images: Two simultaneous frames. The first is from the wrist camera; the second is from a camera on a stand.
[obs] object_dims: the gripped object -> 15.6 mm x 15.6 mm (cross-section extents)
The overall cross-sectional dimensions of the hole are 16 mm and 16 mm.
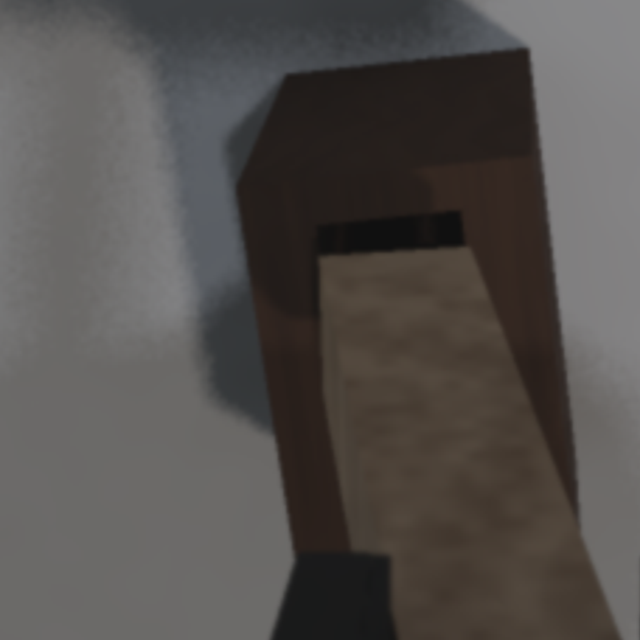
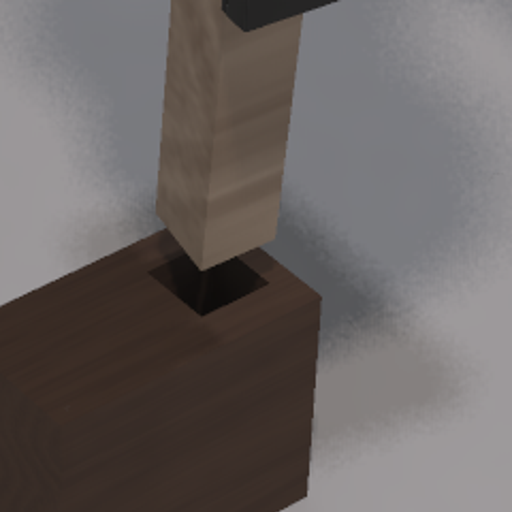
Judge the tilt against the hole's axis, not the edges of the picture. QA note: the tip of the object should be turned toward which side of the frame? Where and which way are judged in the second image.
Right
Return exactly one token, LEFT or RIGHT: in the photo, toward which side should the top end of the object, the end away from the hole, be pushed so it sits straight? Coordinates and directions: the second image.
LEFT
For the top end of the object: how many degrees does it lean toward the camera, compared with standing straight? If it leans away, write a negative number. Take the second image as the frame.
+11°
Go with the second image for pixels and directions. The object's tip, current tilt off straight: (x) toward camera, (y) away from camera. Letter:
y
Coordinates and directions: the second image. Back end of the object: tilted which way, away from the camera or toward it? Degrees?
Toward the camera, 11°
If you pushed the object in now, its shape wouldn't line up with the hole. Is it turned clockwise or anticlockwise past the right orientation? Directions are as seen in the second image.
It's turned clockwise past it.
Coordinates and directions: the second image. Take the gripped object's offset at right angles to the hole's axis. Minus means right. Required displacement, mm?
0.8 mm
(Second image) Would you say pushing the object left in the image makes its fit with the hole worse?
No
